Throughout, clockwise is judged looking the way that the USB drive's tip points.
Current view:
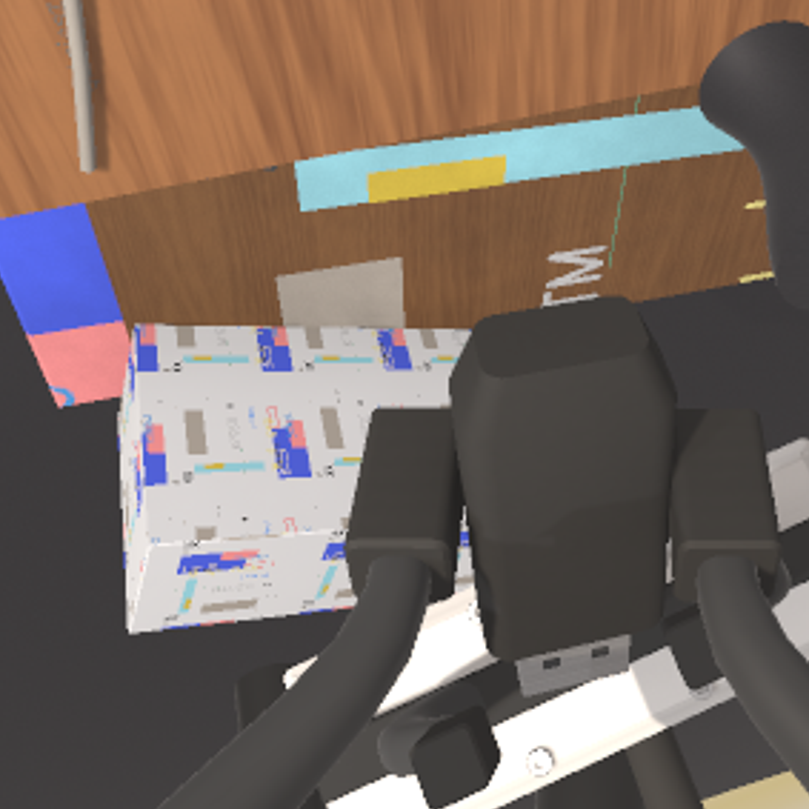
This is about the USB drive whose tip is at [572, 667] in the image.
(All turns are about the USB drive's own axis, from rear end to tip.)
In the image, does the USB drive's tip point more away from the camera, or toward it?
away

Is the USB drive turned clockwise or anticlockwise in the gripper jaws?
anticlockwise

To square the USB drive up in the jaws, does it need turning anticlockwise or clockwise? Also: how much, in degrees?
14° clockwise
